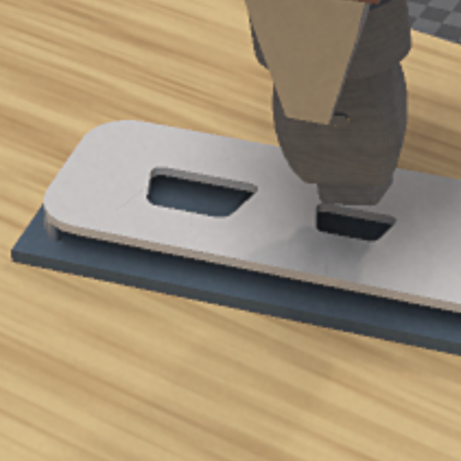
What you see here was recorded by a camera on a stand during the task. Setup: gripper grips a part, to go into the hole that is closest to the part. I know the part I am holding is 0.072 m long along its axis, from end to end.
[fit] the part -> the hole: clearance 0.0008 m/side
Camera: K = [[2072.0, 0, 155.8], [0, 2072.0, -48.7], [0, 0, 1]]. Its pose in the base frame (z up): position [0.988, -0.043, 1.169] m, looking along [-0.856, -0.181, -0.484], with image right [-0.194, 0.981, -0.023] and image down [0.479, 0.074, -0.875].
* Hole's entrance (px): (351, 222)
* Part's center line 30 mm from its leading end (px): (340, 108)
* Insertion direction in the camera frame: [0.02, 0.87, 0.48]
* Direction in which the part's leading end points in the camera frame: [0.16, 0.85, 0.51]
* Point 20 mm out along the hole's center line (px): (353, 166)
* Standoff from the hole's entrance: 0.0109 m
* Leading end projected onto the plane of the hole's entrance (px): (351, 222)
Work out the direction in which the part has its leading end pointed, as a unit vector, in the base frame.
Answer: [-0.06, 0.12, -0.99]
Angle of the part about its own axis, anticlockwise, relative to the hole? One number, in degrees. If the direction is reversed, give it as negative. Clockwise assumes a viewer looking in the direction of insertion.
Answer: 4.8
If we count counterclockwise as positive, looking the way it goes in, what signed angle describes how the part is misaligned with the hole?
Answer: 4.8°
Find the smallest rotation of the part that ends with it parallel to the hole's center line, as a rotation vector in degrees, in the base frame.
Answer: [-7, -3, 0]
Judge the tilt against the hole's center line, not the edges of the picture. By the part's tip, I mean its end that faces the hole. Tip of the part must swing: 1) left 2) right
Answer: 1
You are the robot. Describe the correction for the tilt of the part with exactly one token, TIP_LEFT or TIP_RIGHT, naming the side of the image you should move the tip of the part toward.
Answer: TIP_LEFT
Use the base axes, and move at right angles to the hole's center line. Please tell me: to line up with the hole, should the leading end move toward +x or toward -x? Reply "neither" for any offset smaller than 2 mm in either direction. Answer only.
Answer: neither
